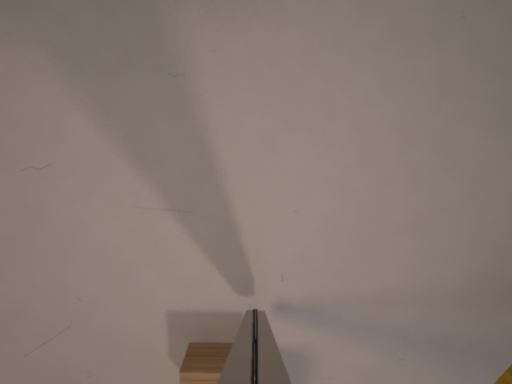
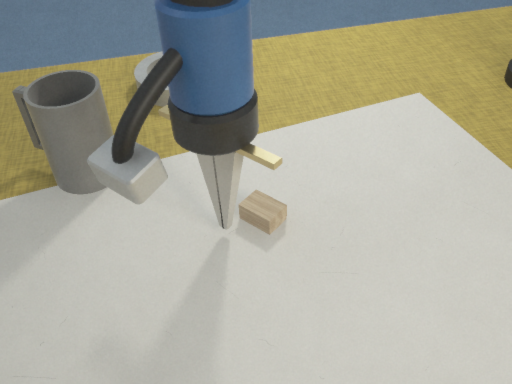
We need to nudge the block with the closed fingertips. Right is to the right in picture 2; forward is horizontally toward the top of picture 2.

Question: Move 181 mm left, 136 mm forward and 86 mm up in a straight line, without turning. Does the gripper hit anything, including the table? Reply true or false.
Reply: true
